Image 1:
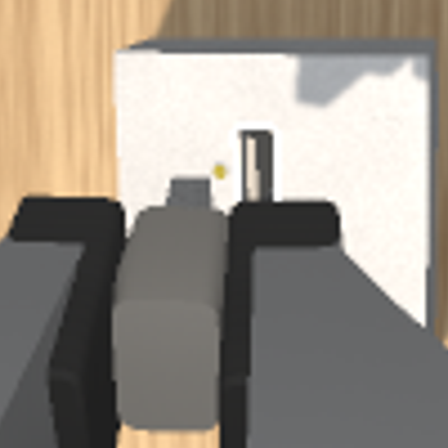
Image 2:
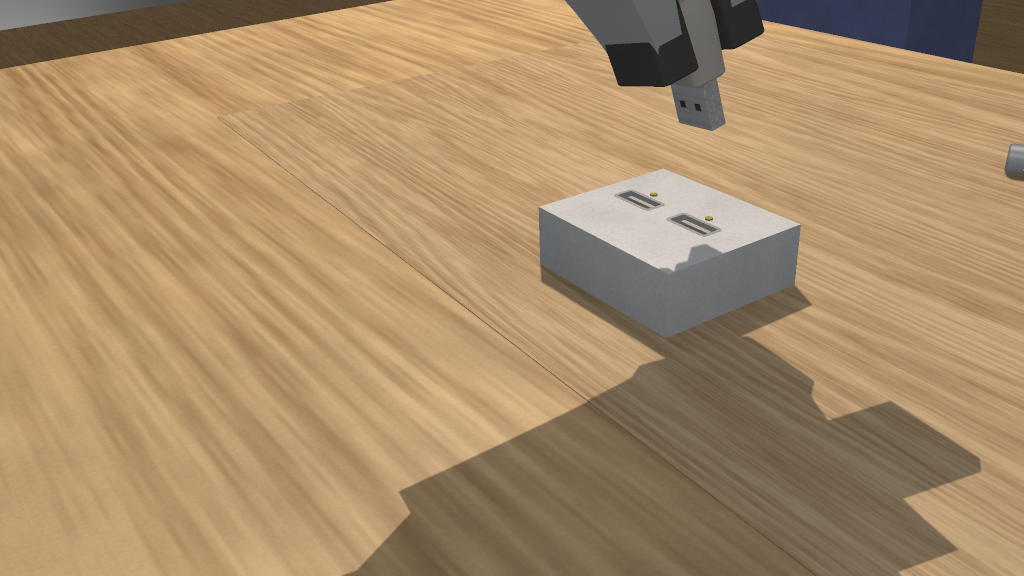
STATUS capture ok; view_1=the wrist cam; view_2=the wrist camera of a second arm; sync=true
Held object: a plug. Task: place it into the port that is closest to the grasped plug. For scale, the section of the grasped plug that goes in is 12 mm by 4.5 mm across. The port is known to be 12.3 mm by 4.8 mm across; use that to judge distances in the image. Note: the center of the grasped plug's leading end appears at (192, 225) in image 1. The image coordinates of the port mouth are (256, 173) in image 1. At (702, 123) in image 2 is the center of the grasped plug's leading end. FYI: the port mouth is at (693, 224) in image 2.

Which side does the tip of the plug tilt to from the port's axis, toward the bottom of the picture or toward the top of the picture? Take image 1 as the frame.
up
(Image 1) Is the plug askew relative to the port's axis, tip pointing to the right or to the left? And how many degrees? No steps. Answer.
left, 14 degrees
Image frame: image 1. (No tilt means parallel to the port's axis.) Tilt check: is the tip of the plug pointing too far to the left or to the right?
left
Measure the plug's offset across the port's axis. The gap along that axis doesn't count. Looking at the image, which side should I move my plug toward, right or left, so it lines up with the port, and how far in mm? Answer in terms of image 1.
Right, 1 mm
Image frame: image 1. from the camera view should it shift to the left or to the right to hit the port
to the right
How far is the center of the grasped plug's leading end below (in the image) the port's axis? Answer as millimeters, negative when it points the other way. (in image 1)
-1
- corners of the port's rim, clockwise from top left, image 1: (238, 128), (272, 130), (274, 216), (240, 214)
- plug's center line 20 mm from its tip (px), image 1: (177, 306)
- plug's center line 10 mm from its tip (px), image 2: (693, 84)
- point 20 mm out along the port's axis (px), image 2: (697, 148)
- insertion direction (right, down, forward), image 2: [0.04, 0.89, 0.46]
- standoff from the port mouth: 26 mm
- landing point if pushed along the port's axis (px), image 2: (696, 224)
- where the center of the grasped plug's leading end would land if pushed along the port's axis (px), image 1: (252, 169)
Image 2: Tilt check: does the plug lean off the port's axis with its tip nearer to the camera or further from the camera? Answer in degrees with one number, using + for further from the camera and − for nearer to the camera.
6
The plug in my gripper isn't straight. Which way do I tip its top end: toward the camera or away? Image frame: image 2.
Away from the camera.
